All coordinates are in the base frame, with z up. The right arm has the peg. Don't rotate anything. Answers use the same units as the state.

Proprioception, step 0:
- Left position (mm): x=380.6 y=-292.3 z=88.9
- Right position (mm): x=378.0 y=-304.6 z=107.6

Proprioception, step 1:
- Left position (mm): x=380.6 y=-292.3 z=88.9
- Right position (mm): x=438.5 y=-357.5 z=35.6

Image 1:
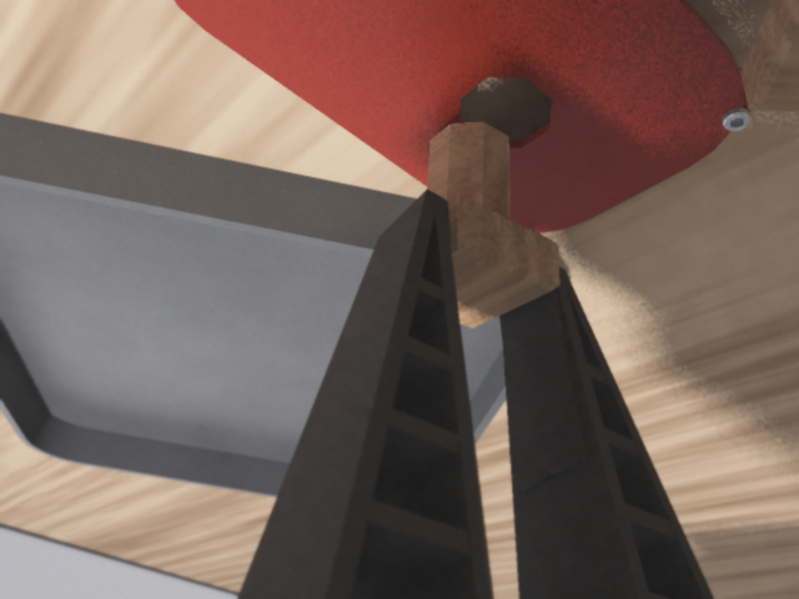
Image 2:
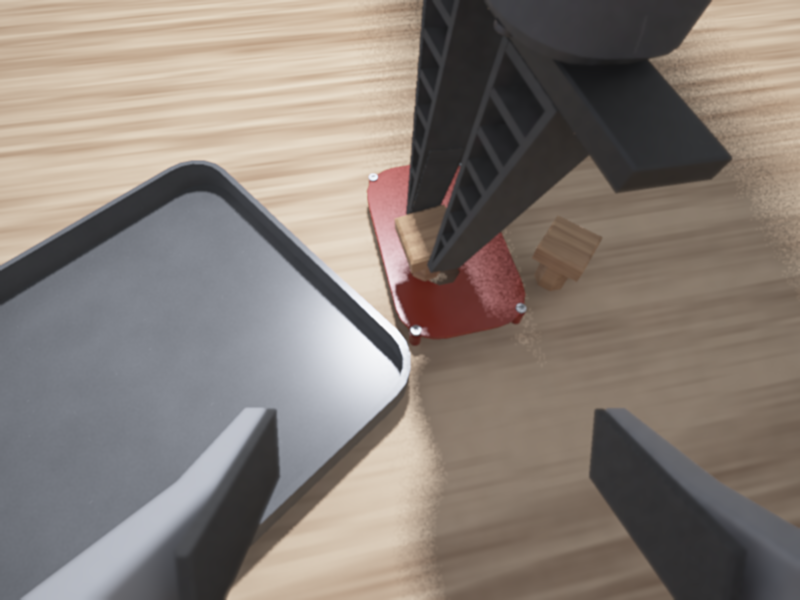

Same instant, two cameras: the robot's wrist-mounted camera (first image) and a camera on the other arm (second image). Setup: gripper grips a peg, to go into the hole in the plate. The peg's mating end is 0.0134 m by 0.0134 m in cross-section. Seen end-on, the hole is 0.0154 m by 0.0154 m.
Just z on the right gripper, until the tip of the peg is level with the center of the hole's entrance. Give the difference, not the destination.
x=0.0 y=0.0 z=-3.1
